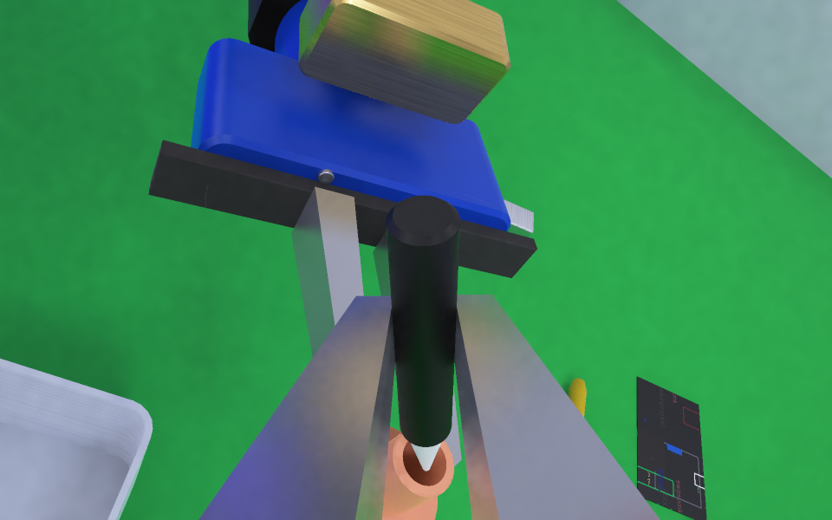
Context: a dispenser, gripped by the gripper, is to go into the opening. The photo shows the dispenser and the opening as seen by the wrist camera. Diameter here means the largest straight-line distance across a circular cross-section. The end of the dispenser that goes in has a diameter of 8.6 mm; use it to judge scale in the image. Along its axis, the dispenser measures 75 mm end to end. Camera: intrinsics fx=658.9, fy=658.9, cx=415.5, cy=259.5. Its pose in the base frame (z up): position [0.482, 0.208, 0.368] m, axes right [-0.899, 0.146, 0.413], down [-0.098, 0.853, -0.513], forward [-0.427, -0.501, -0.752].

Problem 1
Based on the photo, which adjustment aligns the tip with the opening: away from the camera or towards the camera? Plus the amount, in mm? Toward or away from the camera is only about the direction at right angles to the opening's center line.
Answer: away, 1.3 mm
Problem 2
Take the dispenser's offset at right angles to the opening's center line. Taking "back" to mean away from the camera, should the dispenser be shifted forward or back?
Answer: back
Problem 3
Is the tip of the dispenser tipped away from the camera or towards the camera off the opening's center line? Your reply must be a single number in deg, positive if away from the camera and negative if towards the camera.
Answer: 21
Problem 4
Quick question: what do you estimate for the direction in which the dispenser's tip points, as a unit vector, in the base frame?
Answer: [-0.39, 0.24, -0.89]
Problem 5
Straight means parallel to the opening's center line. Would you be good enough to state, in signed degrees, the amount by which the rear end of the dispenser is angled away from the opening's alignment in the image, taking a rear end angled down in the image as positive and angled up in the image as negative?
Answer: -23°
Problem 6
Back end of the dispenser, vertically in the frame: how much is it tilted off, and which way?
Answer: 23°, up
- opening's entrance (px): [424, 460]
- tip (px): [426, 467]
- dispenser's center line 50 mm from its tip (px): [424, 327]
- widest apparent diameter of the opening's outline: 52 px
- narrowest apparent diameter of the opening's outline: 41 px
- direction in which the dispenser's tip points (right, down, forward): [0.02, 0.70, 0.72]
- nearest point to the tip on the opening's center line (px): [427, 459]
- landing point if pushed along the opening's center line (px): [424, 468]
